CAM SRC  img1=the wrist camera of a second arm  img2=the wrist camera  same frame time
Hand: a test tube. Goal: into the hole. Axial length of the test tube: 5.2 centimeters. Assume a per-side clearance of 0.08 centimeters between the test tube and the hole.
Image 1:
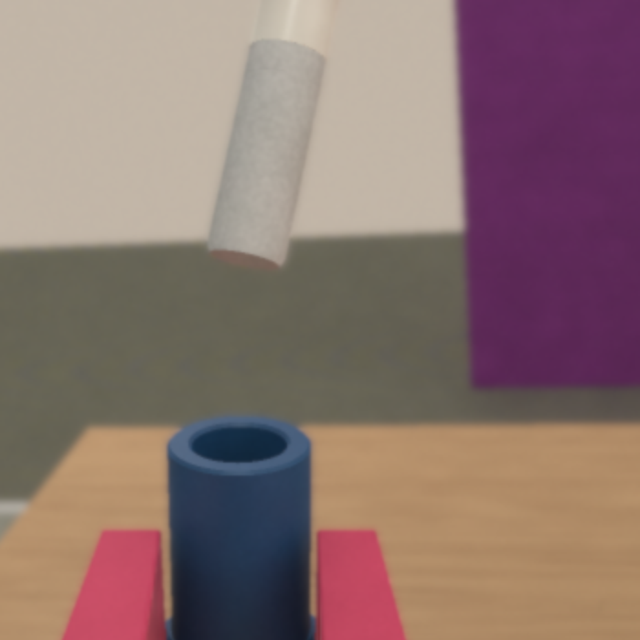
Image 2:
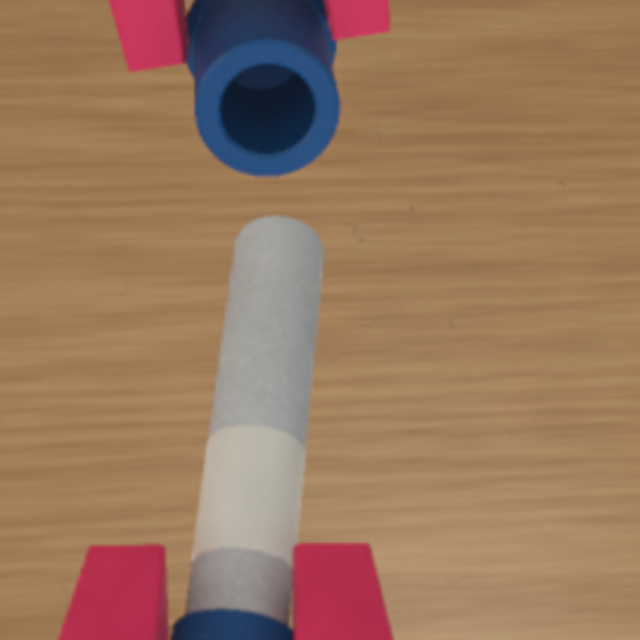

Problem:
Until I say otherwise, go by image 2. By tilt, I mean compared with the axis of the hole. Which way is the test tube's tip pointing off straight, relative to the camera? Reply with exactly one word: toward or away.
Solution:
toward
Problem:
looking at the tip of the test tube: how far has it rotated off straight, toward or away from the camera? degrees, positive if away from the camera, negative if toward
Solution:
-27°
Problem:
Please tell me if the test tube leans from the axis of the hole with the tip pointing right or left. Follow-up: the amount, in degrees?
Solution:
10° right
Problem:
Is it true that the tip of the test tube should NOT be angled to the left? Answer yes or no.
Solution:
no
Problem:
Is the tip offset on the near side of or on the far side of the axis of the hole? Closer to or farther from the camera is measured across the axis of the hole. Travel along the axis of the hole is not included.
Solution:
Far side
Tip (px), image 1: (244,260)
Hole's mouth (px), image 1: (239,441)
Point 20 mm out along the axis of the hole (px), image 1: (237,274)
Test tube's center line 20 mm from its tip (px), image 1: (278,98)
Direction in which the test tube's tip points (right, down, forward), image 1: [-0.20, 0.96, -0.18]
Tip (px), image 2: (280,241)
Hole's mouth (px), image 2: (267,110)
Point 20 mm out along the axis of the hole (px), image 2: (274,177)
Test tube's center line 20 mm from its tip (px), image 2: (261,402)
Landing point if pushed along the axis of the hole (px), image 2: (272,170)
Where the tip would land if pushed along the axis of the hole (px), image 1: (245,417)
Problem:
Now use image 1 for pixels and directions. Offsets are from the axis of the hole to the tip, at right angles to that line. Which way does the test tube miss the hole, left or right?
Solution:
right
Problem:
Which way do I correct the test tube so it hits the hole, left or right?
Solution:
left
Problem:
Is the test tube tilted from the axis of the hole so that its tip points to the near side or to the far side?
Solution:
Near side
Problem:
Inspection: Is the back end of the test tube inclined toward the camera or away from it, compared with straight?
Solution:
The back end is inclined 27° away from the camera.
